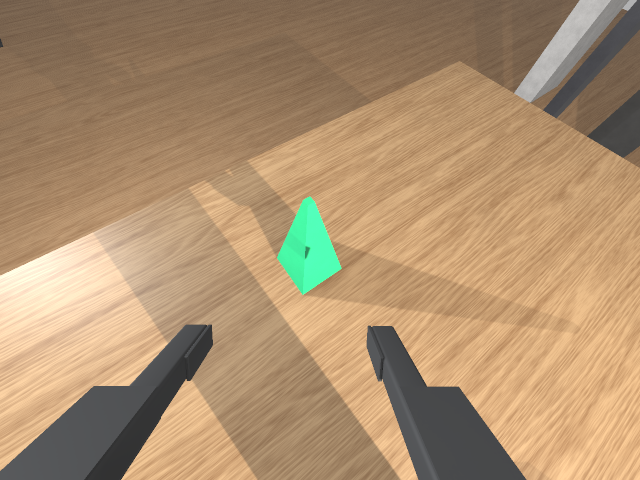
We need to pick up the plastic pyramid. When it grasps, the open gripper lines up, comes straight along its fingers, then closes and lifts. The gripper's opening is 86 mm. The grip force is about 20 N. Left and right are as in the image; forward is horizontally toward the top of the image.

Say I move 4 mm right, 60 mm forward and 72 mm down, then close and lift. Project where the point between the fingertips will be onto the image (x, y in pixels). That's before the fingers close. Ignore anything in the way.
[303, 278]

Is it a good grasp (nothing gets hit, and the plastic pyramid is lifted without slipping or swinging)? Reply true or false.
false
